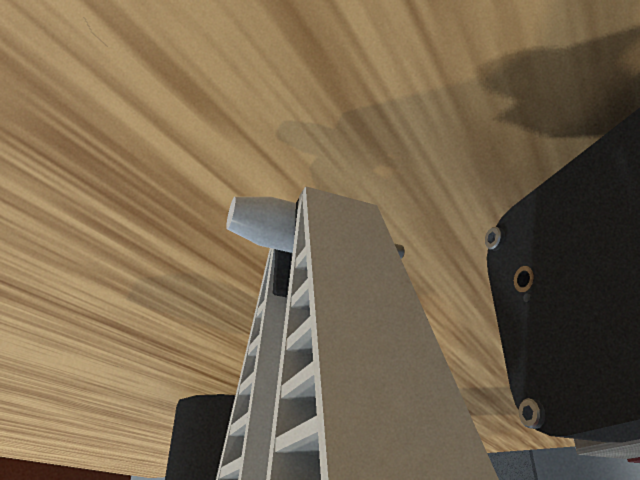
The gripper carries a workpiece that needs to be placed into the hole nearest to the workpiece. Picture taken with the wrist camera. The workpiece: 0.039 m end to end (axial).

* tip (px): (402,253)
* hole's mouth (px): (523,279)
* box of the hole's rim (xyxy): [517, 270, 530, 287]
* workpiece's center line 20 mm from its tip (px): (319,233)
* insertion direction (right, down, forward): [0.92, 0.21, 0.32]
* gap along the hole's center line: 29 mm
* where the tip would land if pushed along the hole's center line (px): (507,277)
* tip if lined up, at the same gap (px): (414,253)
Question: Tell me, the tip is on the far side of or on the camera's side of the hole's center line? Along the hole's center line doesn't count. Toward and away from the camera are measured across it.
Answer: far side
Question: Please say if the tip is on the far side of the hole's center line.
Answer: yes
